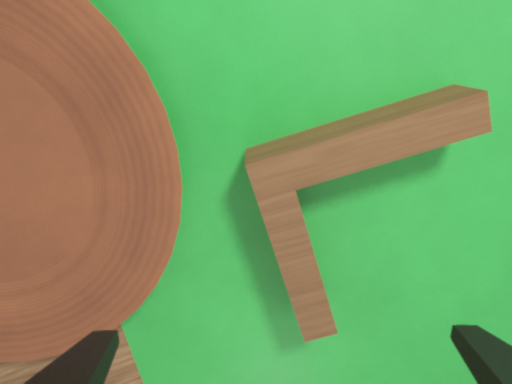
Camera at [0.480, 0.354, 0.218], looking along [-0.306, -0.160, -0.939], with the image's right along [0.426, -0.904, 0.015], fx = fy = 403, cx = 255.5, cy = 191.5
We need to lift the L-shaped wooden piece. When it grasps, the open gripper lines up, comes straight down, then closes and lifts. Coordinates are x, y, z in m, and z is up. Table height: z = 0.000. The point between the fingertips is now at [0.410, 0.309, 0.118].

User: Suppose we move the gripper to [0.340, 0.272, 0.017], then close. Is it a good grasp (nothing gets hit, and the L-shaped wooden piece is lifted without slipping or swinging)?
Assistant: No

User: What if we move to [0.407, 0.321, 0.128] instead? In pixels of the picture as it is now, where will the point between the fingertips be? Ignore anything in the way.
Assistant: [246, 350]

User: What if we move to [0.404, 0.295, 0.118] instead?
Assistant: [316, 361]
